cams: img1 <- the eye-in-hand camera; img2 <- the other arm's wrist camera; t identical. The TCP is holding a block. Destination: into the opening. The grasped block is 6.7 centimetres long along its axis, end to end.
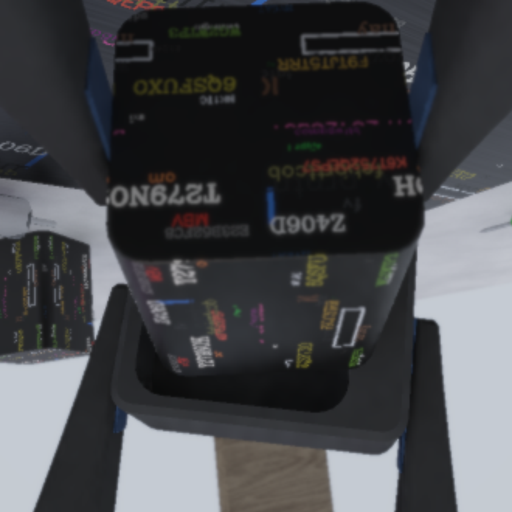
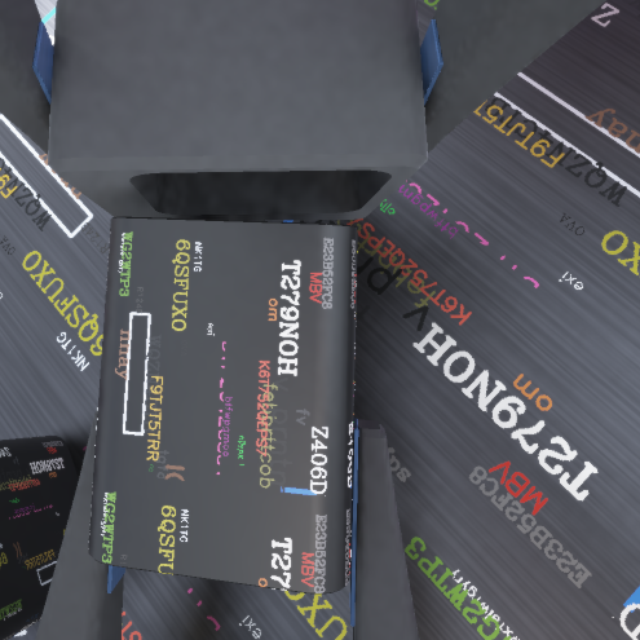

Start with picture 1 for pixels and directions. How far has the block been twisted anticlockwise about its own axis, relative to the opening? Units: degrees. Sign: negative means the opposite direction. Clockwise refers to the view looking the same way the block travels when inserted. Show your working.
Across its leading end, its midline runs from (158, 275) to (367, 267)
Matched to the opening, that would run from (160, 259) to (367, 282)
So it's rolled about 9° anticlockwise
So: 9
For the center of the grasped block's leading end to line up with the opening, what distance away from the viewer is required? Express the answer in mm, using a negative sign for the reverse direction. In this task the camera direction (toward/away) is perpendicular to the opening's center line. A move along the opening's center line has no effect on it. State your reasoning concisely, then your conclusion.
Picture 1: leading end at (263, 271), opening at (249, 299)
Picture 2: leading end at (245, 227), opening at (258, 196)
Let g be the gap along the axis, d the offset away from picture 1's camera, and s the offset to the right in picture 1
s ≈ 5.0 mm
In picture 1 it looks 5.7 mm out along the axis: 0.29 g + 0.96 d - 0.04 s = 5.7
In picture 2 it looks 7.3 mm out along the axis: 0.98 g + 0.17 d + 0.06 s = 7.3
Solving: g = 6.4 mm, d = 4.2 mm
So: -4.2
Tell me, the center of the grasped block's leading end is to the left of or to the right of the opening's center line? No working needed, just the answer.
right
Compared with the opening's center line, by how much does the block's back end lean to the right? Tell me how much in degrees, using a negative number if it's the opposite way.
5
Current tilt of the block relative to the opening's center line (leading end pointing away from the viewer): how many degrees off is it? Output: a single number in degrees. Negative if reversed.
-3
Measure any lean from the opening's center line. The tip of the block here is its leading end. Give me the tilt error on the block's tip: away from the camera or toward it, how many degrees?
Toward the camera, 3°
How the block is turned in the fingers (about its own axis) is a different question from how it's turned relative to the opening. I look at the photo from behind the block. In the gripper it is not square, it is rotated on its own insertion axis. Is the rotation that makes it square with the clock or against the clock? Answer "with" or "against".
with
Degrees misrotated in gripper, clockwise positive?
-2°
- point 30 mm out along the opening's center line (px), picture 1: (238, 260)
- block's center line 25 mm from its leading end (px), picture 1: (262, 227)
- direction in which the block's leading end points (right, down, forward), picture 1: [0.01, 0.43, 0.90]
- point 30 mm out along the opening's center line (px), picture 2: (261, 329)
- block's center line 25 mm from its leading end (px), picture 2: (241, 334)
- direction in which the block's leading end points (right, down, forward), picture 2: [0.04, -0.99, 0.13]
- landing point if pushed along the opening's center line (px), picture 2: (245, 200)
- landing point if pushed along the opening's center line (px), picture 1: (264, 278)
